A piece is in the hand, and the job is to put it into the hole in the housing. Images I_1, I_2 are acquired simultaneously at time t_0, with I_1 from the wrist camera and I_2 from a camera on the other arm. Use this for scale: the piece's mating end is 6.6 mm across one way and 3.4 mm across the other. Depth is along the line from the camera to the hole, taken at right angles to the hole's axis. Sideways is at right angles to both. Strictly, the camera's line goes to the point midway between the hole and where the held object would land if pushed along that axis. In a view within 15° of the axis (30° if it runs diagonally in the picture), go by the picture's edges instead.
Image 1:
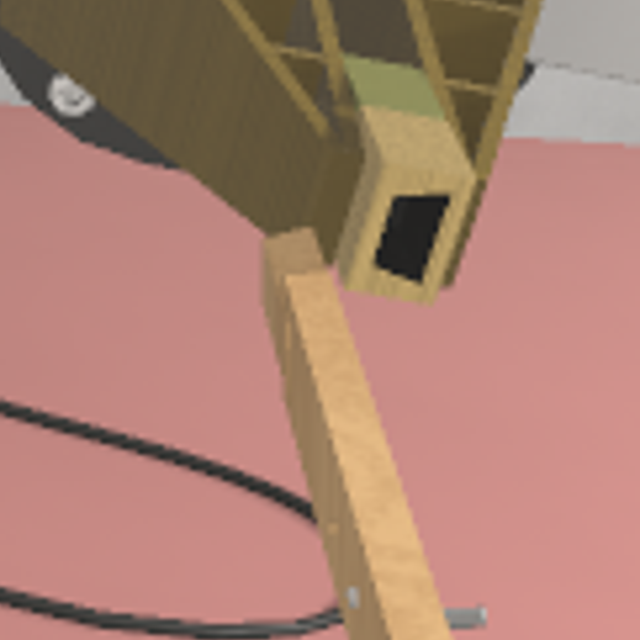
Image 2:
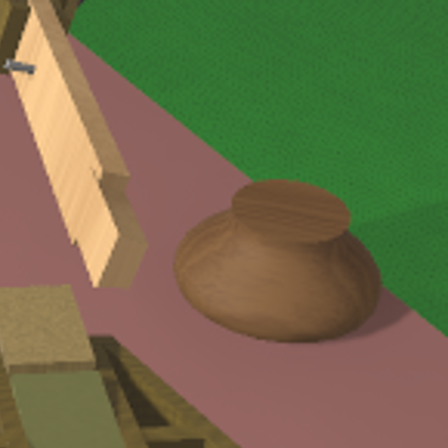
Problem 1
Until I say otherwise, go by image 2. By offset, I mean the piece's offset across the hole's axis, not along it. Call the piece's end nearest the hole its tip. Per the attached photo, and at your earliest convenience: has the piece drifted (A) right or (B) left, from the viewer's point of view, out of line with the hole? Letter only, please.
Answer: A

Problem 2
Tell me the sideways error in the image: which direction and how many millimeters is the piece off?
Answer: Right, 10.5 mm

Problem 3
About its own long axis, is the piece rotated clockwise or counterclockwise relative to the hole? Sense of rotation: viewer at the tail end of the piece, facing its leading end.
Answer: Counterclockwise

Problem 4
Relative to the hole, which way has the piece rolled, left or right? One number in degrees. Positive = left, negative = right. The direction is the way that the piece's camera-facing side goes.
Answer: -15

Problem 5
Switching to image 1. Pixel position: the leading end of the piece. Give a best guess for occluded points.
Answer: [286, 269]

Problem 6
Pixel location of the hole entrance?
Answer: [409, 235]

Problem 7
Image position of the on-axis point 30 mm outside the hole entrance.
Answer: [489, 429]

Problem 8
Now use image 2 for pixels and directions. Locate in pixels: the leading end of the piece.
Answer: [122, 264]

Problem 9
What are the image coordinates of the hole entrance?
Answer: [26, 334]

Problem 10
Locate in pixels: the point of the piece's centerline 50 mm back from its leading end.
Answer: [38, 56]

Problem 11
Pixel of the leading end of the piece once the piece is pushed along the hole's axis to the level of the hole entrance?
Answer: [148, 327]

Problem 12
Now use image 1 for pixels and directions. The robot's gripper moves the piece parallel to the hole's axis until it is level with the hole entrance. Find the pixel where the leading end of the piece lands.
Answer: [268, 207]

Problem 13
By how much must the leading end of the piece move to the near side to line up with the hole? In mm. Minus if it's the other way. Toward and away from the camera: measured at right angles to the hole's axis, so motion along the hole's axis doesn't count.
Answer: -6.4
